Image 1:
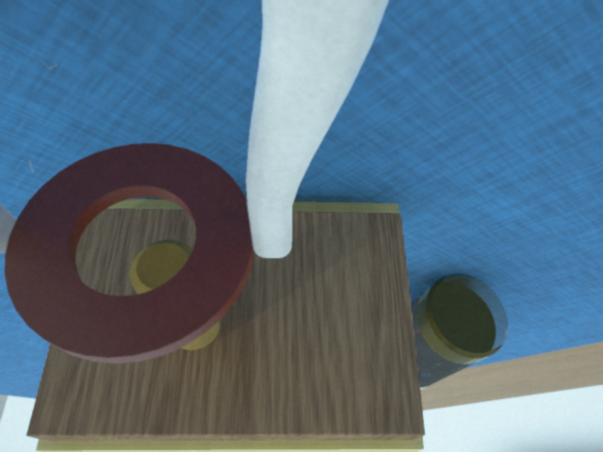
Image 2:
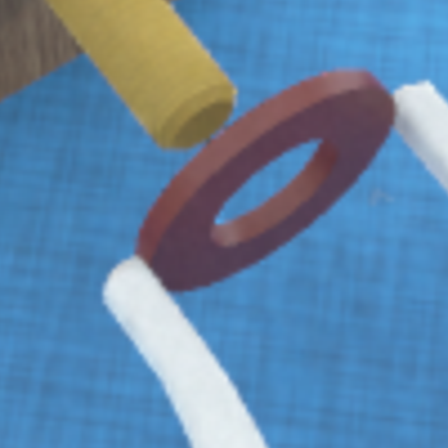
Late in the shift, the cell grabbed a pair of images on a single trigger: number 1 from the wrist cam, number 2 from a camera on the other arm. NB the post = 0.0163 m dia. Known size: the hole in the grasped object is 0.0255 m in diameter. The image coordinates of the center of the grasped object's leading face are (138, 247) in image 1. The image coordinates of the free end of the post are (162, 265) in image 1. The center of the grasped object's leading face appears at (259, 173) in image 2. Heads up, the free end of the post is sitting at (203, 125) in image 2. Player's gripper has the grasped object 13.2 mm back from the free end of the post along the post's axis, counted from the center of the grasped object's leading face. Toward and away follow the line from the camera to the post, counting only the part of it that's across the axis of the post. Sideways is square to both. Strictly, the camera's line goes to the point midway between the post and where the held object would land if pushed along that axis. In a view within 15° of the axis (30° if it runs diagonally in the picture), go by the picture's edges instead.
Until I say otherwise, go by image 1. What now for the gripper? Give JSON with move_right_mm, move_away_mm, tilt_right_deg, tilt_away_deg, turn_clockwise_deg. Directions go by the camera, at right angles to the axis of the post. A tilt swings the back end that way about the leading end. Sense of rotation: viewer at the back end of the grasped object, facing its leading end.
{"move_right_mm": 2.6, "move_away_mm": 0.4, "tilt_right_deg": 0, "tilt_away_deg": 0, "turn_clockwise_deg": 0}
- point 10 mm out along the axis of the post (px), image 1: (152, 246)
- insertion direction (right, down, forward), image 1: [-0.04, 0.49, 0.87]
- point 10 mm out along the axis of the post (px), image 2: (238, 169)
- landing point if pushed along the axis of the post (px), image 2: (213, 114)
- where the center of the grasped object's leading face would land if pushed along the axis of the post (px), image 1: (153, 272)

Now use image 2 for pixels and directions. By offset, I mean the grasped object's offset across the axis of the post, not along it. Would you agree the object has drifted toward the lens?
Yes

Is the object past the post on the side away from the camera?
No
